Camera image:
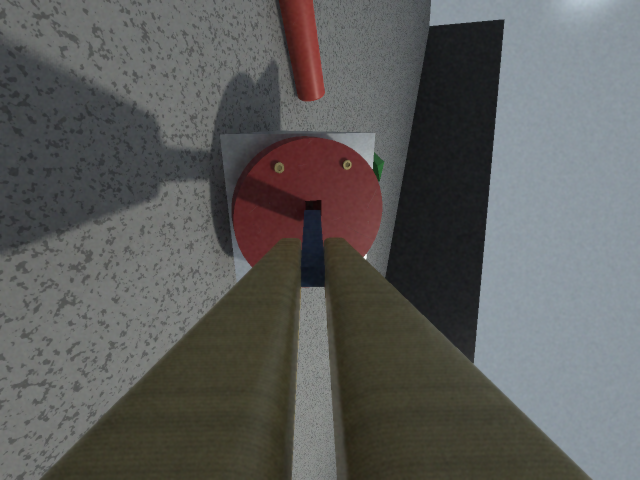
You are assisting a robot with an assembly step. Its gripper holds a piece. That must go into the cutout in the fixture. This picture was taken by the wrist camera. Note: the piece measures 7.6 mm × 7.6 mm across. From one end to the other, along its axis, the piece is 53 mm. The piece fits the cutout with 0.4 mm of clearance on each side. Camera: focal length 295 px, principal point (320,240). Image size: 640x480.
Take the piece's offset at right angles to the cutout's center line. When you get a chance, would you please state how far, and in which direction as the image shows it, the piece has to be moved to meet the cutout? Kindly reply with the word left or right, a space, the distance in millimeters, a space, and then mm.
right 1.5 mm
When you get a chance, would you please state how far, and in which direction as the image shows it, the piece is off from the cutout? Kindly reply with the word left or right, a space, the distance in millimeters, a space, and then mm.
left 1.5 mm
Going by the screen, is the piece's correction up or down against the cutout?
The correction is up on the screen.
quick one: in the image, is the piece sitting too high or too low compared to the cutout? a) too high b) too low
b
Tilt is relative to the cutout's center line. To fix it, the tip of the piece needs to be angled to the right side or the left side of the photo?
It needs to be angled to the left side.
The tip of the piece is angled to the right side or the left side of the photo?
It is angled to the right side.
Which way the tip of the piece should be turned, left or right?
It should be turned to the left.
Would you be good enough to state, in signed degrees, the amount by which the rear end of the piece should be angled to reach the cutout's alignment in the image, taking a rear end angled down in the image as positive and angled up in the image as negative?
-3°
